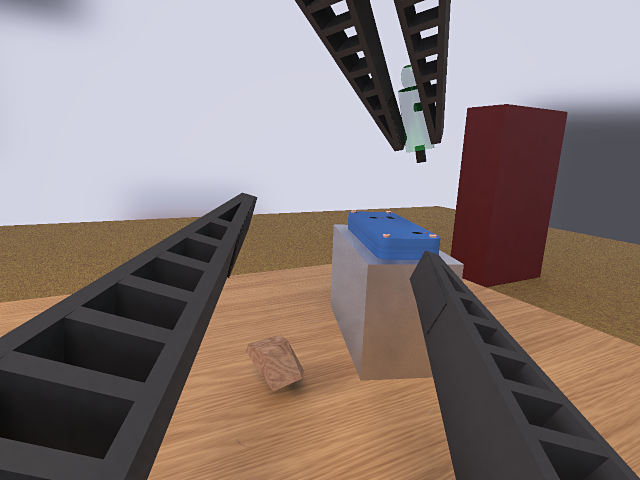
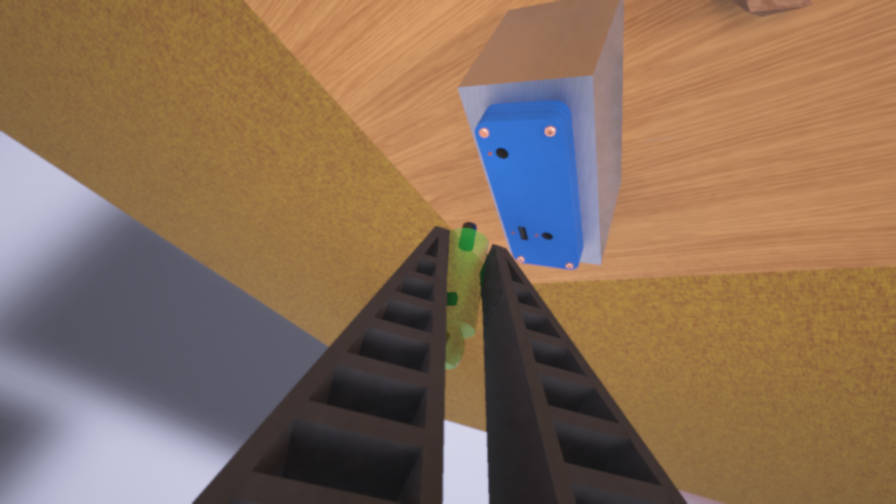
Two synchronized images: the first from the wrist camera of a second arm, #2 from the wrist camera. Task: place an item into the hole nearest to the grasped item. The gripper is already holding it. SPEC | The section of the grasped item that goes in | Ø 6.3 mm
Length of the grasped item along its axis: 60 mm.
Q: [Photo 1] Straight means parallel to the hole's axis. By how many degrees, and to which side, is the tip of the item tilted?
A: 12° to the right
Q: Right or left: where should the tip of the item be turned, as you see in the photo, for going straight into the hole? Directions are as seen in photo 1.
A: left
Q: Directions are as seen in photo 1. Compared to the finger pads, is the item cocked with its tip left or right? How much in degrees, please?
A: 0 degrees
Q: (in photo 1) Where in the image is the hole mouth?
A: x=417, y=232
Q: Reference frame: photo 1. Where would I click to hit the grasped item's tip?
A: x=421, y=162
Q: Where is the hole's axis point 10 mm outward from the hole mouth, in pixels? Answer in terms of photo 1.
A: x=418, y=218
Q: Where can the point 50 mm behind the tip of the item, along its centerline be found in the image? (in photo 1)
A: x=411, y=82
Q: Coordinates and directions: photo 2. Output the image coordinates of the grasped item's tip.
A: x=469, y=226
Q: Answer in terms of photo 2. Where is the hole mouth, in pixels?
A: x=502, y=153
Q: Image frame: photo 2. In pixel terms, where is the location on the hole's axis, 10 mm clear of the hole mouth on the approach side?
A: x=495, y=167
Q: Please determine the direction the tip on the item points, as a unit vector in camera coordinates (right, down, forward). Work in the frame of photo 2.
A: [0.18, -0.83, 0.54]
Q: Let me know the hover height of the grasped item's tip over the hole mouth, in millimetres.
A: 47 mm
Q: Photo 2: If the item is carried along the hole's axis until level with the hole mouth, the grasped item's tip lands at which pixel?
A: x=504, y=153
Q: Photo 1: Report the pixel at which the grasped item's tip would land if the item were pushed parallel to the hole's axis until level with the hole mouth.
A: x=415, y=232
